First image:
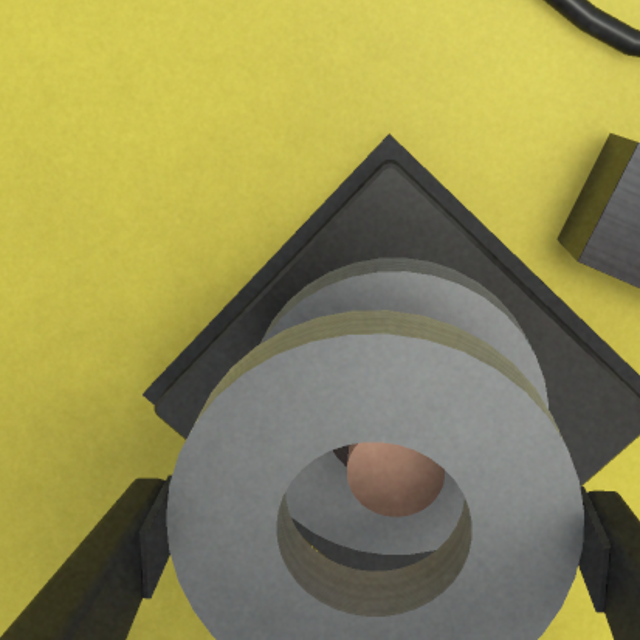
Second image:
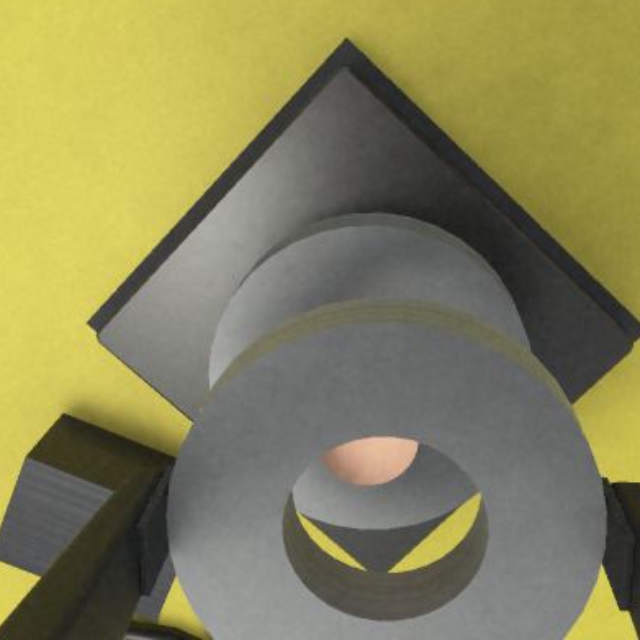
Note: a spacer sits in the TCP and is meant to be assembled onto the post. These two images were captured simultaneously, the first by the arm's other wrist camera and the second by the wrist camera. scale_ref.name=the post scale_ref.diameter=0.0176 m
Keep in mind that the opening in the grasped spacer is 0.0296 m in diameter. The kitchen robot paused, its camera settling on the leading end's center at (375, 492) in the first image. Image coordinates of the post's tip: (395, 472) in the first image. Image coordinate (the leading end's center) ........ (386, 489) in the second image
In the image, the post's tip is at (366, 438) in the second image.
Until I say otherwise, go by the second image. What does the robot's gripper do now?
It's lined up and straight, so push it straight on.
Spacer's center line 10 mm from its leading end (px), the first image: (374, 525)
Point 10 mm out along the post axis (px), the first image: (396, 501)
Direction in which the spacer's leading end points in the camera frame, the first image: [0.03, -0.25, 0.97]
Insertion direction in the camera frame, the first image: [0.03, -0.25, 0.97]
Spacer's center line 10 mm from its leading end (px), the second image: (385, 524)
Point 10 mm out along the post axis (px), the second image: (363, 467)
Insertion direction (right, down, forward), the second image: [0.03, -0.25, 0.97]
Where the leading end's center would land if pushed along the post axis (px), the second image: (387, 453)
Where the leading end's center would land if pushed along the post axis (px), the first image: (375, 458)
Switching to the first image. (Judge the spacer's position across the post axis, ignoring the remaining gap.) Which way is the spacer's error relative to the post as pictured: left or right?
Left
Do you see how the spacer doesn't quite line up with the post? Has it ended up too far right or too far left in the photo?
It's ended up too far left.
